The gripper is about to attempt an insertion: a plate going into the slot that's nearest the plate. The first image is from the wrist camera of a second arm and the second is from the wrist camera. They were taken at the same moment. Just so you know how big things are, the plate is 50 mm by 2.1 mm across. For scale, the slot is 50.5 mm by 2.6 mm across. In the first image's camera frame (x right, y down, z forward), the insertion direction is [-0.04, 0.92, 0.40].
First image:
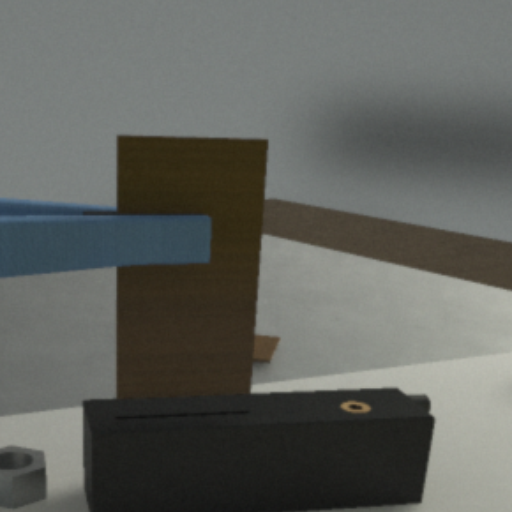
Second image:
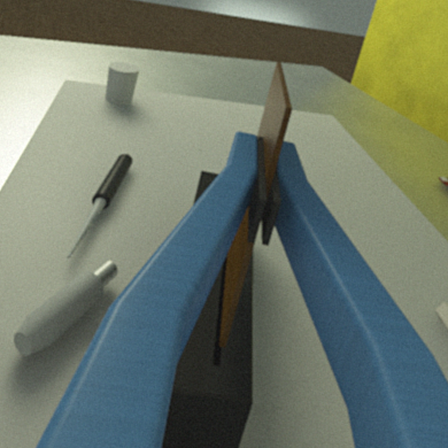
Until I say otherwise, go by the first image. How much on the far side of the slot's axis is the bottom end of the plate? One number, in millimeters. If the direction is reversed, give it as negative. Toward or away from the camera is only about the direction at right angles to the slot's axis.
-0.3
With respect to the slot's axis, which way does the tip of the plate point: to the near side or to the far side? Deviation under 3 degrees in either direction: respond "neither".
neither
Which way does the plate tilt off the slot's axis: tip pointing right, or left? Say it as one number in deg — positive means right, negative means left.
0
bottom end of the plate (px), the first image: [184, 395]
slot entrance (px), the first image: [183, 414]
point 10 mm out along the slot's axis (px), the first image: [184, 389]
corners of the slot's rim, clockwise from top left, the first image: [114, 416], [248, 410], [250, 413], [115, 419]
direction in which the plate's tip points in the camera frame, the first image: [-0.04, 0.92, 0.40]
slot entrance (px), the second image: [222, 303]
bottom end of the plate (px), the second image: [227, 288]
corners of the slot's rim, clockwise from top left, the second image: [223, 257], [228, 258], [220, 365], [212, 364]
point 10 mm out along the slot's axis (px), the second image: [227, 283]
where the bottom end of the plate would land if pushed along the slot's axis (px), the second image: [222, 303]
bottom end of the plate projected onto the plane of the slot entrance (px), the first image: [183, 415]
